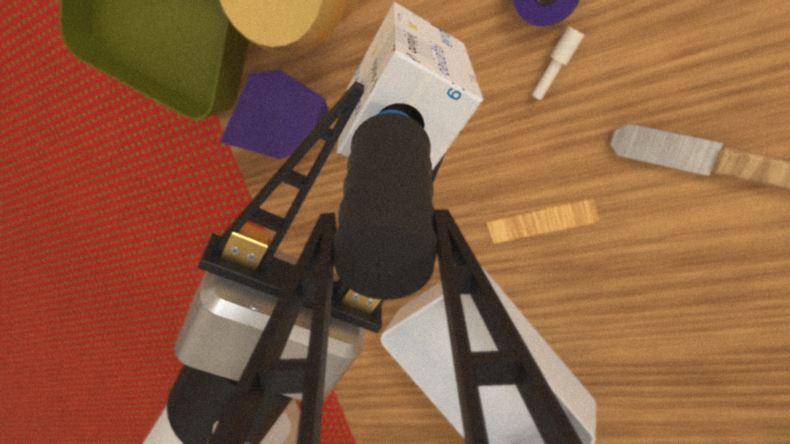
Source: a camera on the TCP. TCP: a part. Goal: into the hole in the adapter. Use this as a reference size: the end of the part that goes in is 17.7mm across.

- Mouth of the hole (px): (399, 126)
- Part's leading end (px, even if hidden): (391, 129)
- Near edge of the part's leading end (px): (391, 109)
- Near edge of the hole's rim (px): (398, 103)
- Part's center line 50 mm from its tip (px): (387, 210)
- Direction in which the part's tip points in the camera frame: [0.02, -0.61, 0.79]
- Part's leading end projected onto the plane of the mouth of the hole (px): (391, 127)
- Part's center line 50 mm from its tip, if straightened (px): (392, 210)

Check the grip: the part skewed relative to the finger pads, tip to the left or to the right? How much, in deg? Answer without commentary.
Right, 3°

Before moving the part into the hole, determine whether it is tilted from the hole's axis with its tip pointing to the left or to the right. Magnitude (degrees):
Right, 2°

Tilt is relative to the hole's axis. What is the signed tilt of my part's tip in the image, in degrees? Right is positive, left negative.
2°
